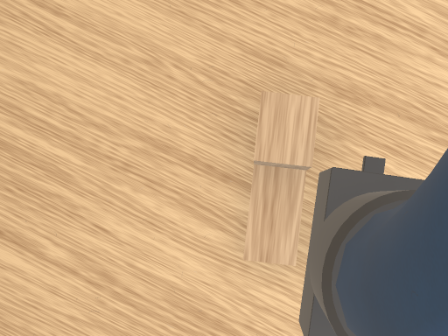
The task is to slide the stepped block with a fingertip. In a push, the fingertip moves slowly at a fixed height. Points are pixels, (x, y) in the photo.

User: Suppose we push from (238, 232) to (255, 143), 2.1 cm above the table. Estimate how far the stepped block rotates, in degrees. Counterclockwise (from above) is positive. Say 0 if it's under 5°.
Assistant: -31
